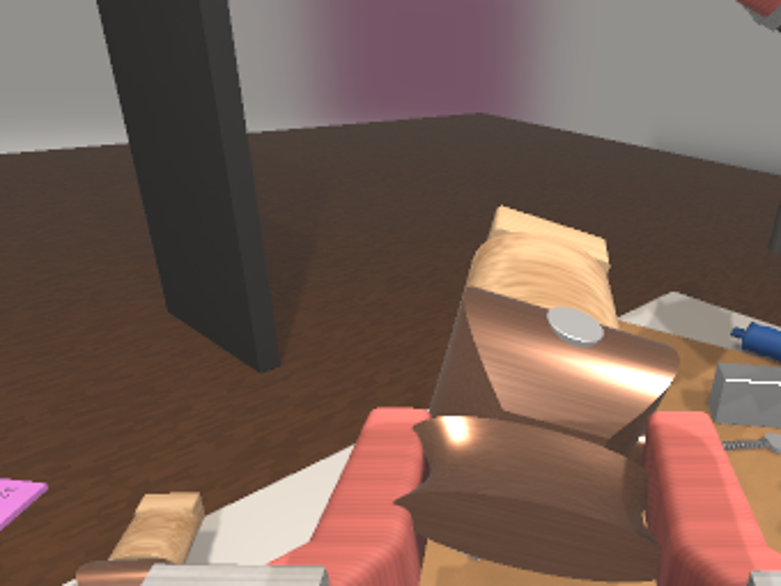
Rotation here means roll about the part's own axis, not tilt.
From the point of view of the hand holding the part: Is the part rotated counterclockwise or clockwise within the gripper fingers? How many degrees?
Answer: 18° clockwise
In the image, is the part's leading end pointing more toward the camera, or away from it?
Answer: away
